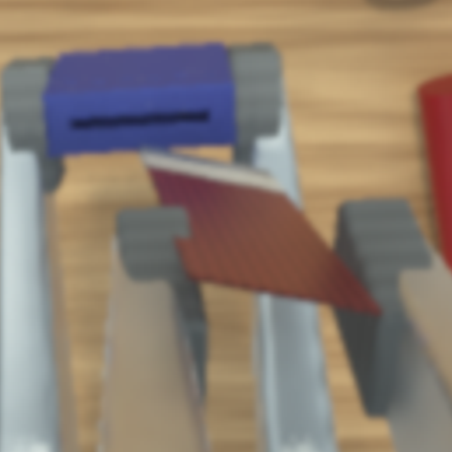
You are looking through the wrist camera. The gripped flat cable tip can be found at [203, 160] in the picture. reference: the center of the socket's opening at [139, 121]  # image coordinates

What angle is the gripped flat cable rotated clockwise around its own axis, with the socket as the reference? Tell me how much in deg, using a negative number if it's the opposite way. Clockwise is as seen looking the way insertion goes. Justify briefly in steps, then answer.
Across its tip, its midline runs from [138, 148] to [268, 173]
Matched to the socket, that would run from [137, 166] to [269, 155]
So it's rolled about 16° clockwise
So: 16

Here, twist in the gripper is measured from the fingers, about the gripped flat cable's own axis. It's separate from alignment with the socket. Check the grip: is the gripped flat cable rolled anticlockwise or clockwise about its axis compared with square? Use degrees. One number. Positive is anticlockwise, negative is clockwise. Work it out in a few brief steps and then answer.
Across its tip, its midline runs from [138, 148] to [268, 173]
Square in the fingers, that would run from [137, 163] to [269, 158]
So it's rolled about 14° clockwise
So: -14

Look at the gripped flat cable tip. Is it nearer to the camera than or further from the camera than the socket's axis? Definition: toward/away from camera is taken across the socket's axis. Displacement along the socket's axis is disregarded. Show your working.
Tip at [203, 160], socket at [139, 121]
Gap along the axis ≈ 1.9 mm
Pushed straight in, it lands at [203, 155]
Its miss has a component of 35.7 px further from the camera
Scale that way ≈ 8.77 px/mm
Offset = 35.7 / 8.77 = 4.1 mm
So: Further

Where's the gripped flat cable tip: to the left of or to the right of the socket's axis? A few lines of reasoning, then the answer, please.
Tip at [203, 160], socket at [139, 121]
Gap along the axis ≈ 1.9 mm
Pushed straight in, it lands at [203, 155]
Its miss has a component of 63.1 px to the right
Scale that way ≈ 9.11 px/mm
Offset = 63.1 / 9.11 = 6.9 mm
So: Right

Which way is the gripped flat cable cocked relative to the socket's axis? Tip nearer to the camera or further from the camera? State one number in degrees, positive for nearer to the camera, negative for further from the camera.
-4
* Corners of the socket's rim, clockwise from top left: [71, 120], [207, 111], [208, 122], [72, 130]
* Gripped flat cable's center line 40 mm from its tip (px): [269, 268]
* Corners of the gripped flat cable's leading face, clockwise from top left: [139, 144], [268, 170], [267, 176], [138, 151]
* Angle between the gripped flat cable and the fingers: 22 degrees
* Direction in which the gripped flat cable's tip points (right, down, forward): [-0.05, -0.24, 0.97]
